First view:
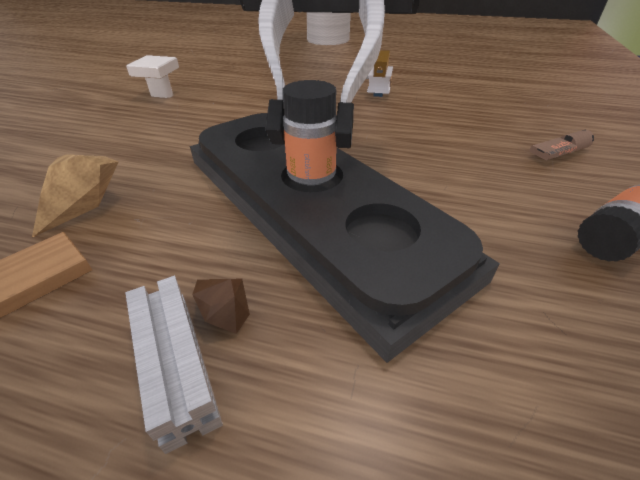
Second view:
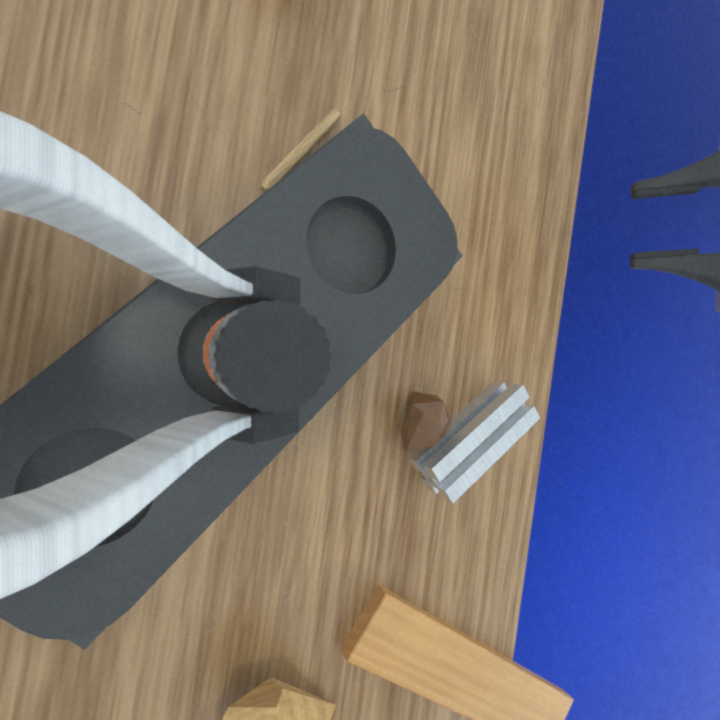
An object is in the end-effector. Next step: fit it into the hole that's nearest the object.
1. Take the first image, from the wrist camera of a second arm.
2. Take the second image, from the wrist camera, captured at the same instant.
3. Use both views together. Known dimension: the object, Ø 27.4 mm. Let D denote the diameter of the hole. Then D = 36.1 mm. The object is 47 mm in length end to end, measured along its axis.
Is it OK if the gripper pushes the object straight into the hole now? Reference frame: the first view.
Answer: Yes. It's lined up and straight, so guide it straight in.

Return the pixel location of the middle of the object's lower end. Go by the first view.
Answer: [311, 174]

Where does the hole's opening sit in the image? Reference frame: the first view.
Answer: [312, 174]

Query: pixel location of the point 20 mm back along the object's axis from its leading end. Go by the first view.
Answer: [310, 141]

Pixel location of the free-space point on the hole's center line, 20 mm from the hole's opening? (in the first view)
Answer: [311, 142]

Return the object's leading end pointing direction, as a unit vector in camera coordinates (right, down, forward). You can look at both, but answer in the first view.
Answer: [0.01, 0.74, 0.67]

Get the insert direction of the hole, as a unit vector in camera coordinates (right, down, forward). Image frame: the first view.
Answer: [0.01, 0.74, 0.67]

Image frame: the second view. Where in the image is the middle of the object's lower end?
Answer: [246, 353]

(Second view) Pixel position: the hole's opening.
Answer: [236, 353]

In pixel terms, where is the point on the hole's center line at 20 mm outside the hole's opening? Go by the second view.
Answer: [245, 354]

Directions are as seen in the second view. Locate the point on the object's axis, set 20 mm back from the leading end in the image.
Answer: [256, 354]

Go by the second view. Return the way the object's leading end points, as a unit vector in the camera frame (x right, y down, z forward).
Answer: [-0.40, -0.03, 0.91]

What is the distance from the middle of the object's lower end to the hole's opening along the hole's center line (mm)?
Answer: 2

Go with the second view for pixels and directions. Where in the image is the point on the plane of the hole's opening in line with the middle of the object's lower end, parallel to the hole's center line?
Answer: [245, 352]

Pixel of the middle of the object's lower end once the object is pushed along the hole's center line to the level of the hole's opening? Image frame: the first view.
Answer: [311, 177]
